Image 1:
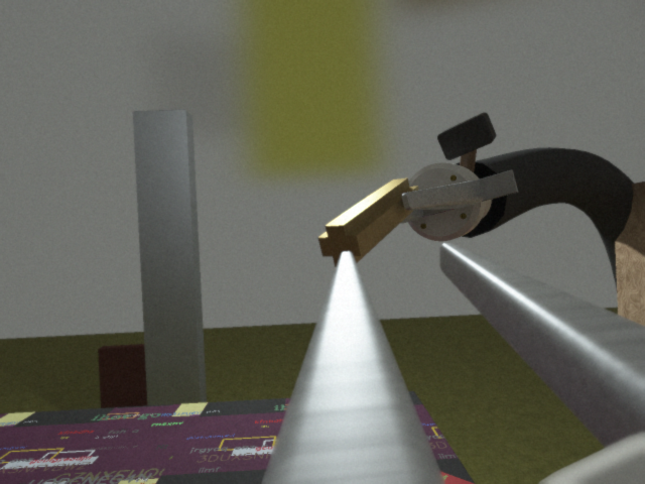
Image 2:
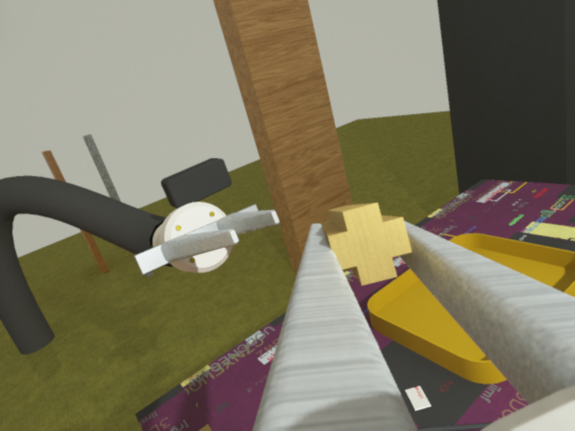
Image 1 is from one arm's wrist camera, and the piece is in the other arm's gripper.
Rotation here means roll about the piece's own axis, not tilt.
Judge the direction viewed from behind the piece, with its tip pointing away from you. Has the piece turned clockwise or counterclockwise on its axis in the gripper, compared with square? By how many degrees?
Counterclockwise, 9.7 degrees
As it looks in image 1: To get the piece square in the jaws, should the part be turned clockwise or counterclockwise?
Counterclockwise
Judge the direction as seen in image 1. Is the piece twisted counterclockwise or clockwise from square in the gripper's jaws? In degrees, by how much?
Clockwise, 9.7 degrees
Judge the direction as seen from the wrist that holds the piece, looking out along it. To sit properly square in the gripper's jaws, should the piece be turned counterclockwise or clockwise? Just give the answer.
Clockwise
